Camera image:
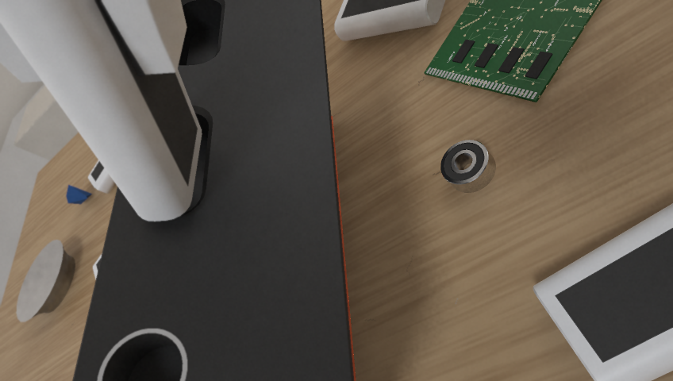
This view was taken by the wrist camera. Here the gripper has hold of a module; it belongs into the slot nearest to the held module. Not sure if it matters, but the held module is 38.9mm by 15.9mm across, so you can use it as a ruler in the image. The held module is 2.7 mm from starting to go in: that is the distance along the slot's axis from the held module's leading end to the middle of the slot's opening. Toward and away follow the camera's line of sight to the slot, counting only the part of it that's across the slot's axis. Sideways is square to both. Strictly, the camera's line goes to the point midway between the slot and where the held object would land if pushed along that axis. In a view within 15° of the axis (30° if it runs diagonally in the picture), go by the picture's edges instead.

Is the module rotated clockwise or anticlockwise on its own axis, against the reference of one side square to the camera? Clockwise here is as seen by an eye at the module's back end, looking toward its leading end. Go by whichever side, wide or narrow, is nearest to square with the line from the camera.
clockwise
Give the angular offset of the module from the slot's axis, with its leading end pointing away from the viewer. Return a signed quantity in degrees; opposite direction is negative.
-3.4
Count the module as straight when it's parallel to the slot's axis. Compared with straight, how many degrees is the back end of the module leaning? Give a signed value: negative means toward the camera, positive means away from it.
+3.4°
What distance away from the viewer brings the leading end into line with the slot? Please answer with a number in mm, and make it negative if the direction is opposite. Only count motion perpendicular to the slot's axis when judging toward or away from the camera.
+5.8
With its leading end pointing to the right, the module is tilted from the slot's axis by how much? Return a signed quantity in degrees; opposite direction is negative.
-2.0
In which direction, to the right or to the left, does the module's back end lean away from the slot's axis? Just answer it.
right
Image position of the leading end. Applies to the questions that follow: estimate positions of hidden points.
x=171, y=168
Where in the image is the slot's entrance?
x=175, y=157
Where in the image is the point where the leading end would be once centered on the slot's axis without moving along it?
x=173, y=152
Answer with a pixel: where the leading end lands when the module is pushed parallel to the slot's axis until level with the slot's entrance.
x=174, y=173
